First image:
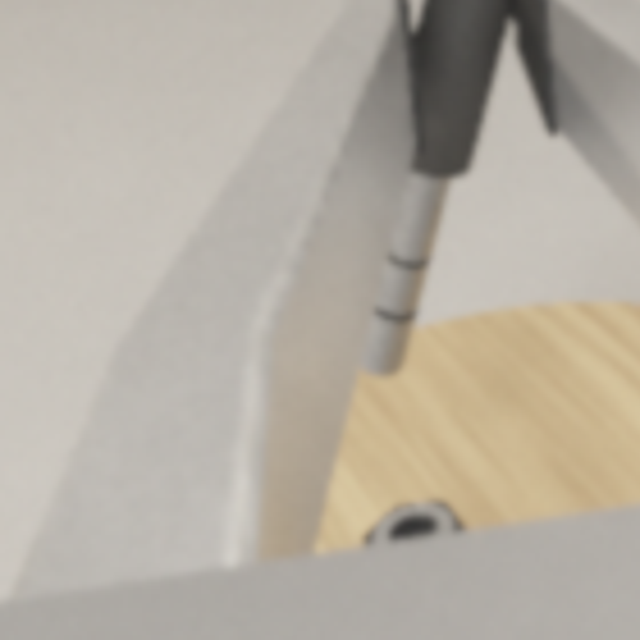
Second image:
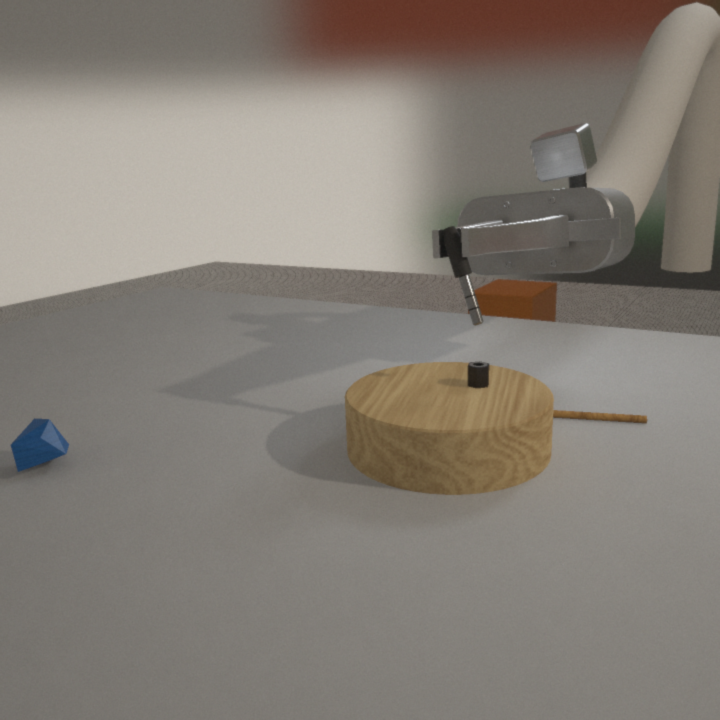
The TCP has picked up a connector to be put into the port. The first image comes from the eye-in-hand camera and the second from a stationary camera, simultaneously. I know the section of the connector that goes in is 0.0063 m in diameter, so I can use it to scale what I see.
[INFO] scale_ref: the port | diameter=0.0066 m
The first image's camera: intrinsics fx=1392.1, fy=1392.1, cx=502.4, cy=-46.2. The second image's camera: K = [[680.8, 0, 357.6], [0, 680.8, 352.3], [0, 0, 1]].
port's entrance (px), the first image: [413, 530]
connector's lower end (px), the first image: [377, 366]
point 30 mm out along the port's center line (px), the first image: [367, 323]
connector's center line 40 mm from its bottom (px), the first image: [448, 81]
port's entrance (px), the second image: [478, 364]
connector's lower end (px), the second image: [478, 324]
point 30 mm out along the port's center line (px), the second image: [478, 314]
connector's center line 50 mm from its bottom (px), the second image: [453, 242]
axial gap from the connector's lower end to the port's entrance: 24.0 mm
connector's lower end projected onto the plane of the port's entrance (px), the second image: [478, 364]
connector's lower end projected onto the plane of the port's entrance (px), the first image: [413, 530]
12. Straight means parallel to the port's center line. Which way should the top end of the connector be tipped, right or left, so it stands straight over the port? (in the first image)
It should be tipped left.
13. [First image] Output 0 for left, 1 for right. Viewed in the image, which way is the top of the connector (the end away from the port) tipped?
1
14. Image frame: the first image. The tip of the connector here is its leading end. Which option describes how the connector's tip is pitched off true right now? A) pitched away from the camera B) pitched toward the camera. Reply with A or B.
A
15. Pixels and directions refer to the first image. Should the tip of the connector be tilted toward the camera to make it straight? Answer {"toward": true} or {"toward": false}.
{"toward": true}
